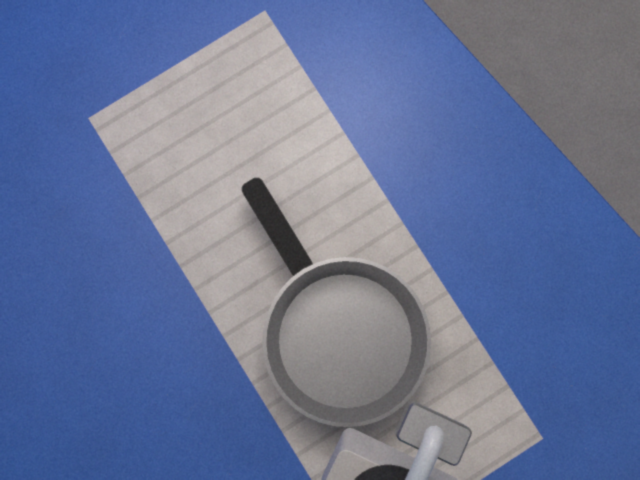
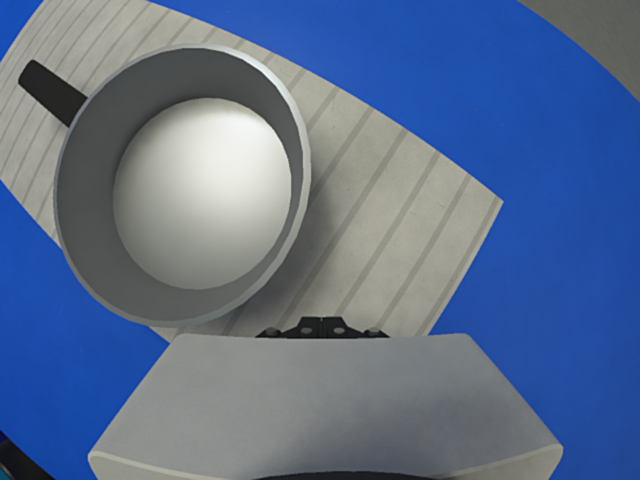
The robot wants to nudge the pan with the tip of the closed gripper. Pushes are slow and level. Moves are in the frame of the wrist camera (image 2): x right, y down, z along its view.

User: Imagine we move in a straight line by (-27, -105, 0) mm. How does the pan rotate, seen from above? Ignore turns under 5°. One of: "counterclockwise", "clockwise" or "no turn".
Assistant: counterclockwise

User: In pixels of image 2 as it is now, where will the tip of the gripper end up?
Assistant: (267, 128)

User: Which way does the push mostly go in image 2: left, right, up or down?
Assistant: up

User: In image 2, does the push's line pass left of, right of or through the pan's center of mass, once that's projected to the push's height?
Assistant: Right of it

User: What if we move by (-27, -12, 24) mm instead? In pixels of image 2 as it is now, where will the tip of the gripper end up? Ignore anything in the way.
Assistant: (273, 304)

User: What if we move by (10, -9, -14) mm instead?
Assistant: (342, 327)
